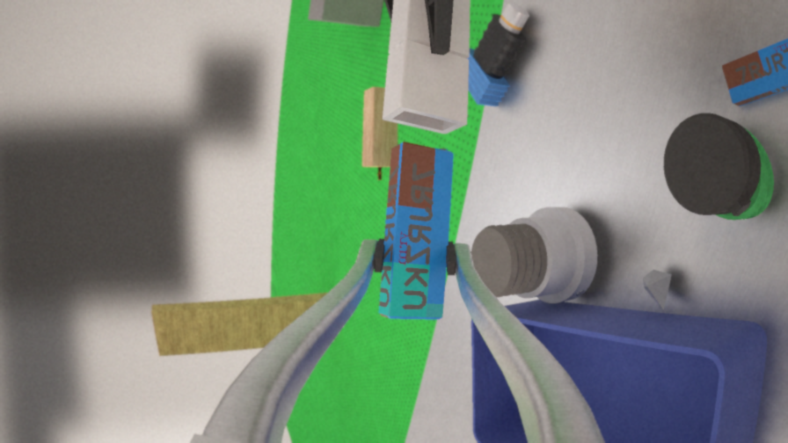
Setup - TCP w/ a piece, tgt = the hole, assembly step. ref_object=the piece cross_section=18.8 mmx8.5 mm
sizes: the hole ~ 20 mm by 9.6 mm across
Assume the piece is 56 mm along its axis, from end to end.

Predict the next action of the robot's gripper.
It's lined up and straight, so guide it straight in.

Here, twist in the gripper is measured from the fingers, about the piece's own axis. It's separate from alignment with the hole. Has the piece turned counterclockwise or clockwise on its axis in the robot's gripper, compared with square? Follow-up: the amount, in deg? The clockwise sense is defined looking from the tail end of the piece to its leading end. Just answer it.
27 degrees clockwise
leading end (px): (422, 148)
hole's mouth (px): (424, 121)
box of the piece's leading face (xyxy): [394, 141, 450, 155]
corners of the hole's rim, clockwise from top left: (391, 118), (404, 110), (457, 124), (442, 130)
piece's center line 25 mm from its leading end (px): (417, 223)
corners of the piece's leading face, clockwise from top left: (394, 146), (404, 141), (450, 151), (439, 155)
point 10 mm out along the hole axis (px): (422, 149)
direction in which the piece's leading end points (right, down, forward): [0.08, -0.99, 0.11]
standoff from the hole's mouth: 9.7 mm
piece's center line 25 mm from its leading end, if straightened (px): (417, 223)
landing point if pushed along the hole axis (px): (424, 121)
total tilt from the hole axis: 0 degrees
